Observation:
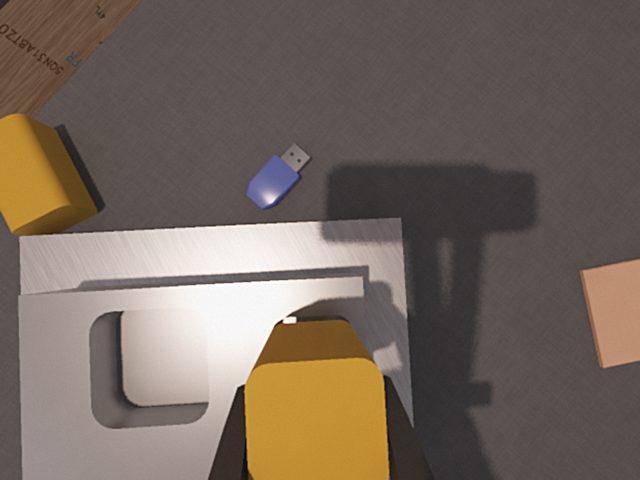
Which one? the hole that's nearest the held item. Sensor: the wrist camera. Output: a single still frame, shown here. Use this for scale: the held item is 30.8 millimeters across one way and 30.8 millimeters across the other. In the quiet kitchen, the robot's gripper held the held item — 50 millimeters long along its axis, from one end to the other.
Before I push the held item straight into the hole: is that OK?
No. Shift the held item 2.3 mm down in the image. Then guide it straight in.
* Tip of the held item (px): [313, 365]
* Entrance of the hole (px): [313, 357]
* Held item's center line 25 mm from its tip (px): [314, 390]
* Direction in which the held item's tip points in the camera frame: [-0.03, 0.04, 1.00]
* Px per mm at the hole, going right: 2.5
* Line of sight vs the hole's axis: 15°
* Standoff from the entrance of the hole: 18.7 mm
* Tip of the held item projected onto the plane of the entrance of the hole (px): [312, 351]
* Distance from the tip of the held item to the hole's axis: 2.4 mm
